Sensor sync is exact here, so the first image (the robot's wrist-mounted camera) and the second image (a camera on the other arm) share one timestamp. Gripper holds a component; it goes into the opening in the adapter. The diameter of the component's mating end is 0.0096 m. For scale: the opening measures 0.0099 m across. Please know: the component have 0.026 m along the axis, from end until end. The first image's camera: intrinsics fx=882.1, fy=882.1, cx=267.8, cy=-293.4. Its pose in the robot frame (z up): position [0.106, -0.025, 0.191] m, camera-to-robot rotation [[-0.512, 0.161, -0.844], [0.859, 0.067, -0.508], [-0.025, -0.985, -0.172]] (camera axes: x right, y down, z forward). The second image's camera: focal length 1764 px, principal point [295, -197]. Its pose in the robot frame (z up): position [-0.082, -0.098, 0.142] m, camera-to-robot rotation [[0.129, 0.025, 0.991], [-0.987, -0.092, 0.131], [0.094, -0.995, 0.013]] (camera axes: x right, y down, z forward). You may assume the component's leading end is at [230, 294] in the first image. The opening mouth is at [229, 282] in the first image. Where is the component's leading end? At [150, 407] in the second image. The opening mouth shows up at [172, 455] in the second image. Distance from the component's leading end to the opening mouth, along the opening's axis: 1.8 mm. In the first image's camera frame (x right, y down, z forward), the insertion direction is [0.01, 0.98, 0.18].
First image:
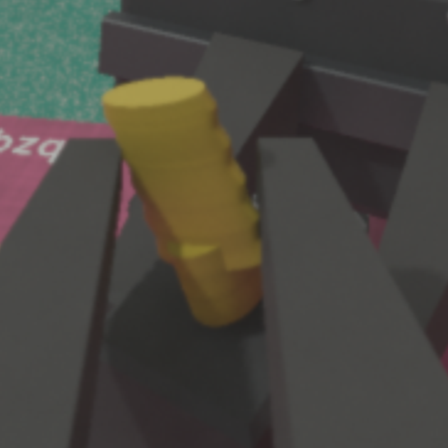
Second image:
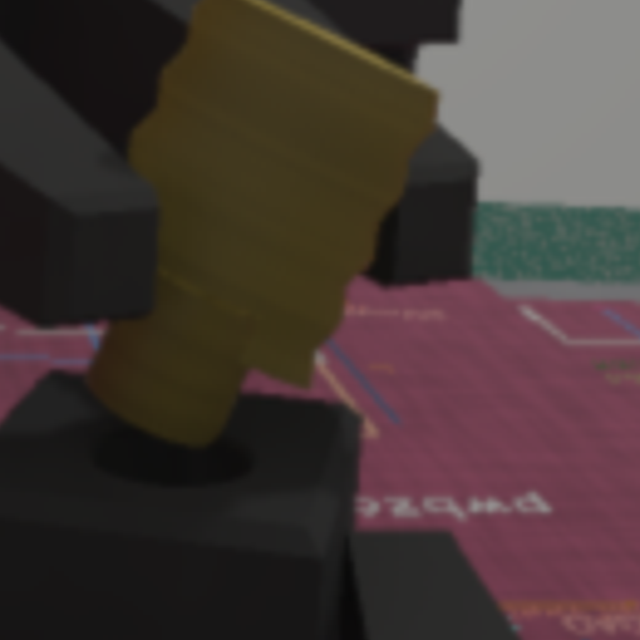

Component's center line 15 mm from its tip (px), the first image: [186, 180]

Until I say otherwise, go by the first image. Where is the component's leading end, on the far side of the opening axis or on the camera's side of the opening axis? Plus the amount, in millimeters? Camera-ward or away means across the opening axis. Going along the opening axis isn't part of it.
3.7 mm to the camera's side

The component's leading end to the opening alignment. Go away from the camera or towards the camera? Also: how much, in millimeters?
3.7 mm away

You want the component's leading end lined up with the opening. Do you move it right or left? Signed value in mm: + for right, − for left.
-0.2

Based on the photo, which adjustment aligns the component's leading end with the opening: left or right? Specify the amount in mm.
0.2 mm left

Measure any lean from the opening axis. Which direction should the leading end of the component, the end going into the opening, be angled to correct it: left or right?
left

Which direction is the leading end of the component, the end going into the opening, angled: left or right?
right
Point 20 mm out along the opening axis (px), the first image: [226, 138]
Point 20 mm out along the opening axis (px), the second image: [196, 136]
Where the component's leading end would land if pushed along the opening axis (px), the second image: [147, 435]

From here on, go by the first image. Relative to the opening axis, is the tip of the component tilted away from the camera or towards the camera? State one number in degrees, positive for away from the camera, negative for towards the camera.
-9

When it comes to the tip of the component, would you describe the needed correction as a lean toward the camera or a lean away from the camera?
Away
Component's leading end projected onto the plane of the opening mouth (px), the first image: [231, 307]
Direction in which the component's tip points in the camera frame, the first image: [0.35, 0.93, 0.05]
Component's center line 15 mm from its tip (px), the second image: [251, 195]
